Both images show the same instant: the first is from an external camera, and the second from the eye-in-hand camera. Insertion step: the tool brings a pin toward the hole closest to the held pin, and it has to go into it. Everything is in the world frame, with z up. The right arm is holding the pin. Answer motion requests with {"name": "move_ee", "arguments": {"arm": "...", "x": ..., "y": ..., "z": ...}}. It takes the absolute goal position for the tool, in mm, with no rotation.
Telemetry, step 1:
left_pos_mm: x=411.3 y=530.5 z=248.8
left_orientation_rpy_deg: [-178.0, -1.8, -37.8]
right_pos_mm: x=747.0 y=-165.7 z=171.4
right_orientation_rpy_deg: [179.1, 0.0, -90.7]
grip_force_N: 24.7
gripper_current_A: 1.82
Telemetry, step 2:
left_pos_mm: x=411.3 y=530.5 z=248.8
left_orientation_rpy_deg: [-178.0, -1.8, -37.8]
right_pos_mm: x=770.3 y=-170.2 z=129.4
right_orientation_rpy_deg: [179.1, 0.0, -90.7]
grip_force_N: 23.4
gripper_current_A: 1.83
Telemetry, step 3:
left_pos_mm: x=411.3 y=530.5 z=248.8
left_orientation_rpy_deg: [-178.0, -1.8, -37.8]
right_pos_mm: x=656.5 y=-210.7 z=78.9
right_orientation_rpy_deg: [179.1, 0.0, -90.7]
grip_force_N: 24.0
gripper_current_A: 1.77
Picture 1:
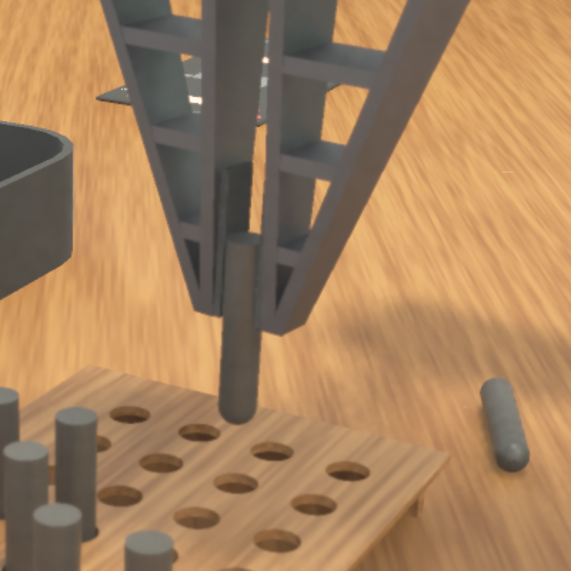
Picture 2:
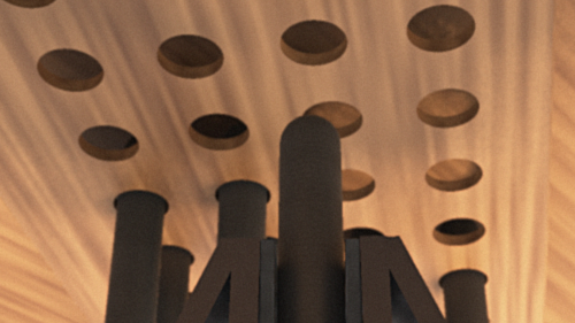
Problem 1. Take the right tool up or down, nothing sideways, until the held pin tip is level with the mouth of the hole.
{"name": "move_ee", "arguments": {"arm": "right", "x": 656.5, "y": -210.7, "z": 67.3}}
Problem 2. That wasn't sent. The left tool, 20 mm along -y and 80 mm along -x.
{"name": "move_ee", "arguments": {"arm": "left", "x": 331.3, "y": 510.5, "z": 248.8}}
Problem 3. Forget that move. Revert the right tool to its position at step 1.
{"name": "move_ee", "arguments": {"arm": "right", "x": 747.0, "y": -165.7, "z": 171.4}}
